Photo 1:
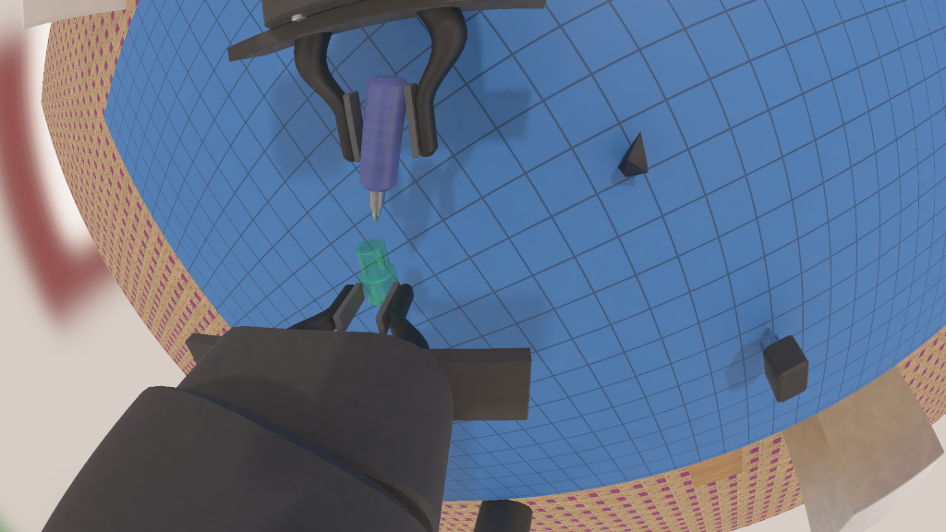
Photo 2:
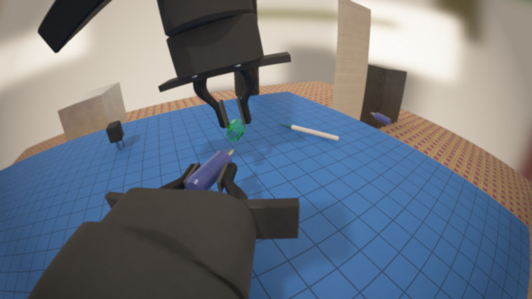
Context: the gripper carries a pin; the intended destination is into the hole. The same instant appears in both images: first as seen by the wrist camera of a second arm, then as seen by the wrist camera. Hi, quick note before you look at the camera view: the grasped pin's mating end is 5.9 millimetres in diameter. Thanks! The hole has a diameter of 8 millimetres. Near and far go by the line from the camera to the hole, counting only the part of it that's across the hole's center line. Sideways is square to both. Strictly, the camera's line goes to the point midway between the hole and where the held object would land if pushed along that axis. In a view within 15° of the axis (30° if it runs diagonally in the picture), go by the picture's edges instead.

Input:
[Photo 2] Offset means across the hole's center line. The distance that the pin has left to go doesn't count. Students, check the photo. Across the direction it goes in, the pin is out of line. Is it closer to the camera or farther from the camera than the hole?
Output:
Farther
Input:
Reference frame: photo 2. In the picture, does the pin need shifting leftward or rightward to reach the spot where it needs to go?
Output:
It needs shifting leftward.
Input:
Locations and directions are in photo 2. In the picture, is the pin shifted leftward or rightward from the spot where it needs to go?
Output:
It's shifted rightward.
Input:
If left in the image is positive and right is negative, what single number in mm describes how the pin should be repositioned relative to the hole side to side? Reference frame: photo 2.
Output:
+5.3 mm
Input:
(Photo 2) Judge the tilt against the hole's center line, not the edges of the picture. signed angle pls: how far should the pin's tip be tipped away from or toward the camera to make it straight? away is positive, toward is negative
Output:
+9°
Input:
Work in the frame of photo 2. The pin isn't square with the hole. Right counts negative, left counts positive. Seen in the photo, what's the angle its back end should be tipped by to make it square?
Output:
-14°
